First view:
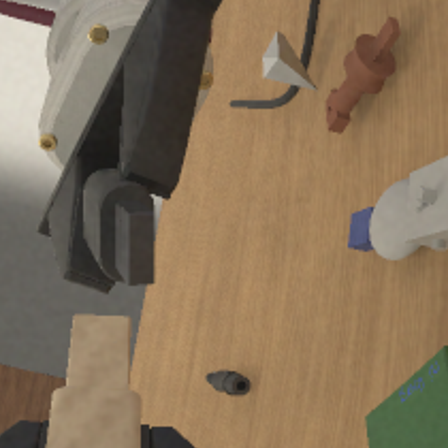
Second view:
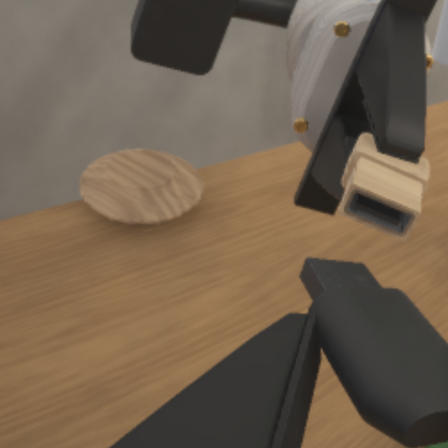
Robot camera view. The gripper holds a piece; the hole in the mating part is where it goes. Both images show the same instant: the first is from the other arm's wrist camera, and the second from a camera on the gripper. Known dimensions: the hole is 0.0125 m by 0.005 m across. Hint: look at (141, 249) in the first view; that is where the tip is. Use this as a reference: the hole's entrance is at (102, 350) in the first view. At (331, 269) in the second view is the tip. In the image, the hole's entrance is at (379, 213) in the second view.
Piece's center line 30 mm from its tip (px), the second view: (410, 383)
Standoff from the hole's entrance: 16.4 mm
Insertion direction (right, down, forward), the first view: [-0.02, 0.54, -0.84]

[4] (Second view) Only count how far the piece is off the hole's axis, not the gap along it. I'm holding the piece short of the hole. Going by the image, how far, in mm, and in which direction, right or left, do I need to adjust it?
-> 6.4 mm, right
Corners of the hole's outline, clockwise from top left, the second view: (355, 191), (411, 215), (401, 233), (346, 210)
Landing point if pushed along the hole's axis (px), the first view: (141, 327)
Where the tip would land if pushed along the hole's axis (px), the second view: (345, 222)

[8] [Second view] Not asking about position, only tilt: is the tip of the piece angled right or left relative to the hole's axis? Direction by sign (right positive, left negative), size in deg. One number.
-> -30

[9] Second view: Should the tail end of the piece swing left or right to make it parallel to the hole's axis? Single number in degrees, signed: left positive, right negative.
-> 30
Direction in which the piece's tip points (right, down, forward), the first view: [0.19, 0.08, -0.98]

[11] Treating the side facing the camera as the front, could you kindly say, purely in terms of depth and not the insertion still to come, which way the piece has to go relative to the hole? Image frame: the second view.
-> Toward the front

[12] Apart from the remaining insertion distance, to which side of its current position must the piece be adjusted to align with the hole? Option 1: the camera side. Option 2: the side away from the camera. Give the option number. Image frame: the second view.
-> 1
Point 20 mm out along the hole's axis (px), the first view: (108, 258)
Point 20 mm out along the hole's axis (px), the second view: (368, 272)

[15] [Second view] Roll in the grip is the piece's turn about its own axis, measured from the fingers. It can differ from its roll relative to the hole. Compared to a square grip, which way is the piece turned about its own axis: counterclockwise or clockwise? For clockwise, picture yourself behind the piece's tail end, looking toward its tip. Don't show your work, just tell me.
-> Clockwise
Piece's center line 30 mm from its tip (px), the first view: (110, 214)
